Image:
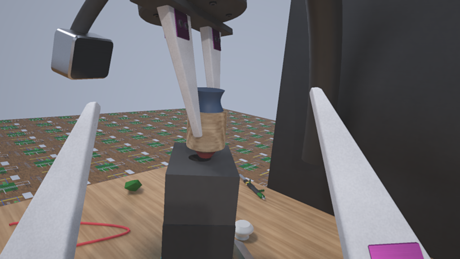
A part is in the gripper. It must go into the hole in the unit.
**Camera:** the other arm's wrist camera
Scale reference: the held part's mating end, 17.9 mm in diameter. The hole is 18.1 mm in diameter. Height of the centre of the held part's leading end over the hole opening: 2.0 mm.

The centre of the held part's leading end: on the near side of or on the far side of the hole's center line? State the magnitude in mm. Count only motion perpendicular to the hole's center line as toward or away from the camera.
Can't tell exactly from this view: somewhere between 6 mm to the near side and 5 mm to the far side. A closer look or another angle would help.

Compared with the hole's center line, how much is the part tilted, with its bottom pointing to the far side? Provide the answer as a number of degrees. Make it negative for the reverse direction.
+3

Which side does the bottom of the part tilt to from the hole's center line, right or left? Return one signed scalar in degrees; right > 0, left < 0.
+1

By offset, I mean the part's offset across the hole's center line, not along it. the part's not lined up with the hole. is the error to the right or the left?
to the right

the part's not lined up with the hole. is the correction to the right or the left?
to the left

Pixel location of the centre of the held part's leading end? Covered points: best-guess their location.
(205, 156)

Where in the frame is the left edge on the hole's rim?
(188, 157)

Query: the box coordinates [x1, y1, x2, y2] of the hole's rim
[188, 154, 210, 161]

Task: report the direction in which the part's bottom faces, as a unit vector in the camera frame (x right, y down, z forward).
[-0.07, 0.96, 0.27]

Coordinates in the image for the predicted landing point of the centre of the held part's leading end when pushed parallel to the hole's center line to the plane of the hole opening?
(205, 158)
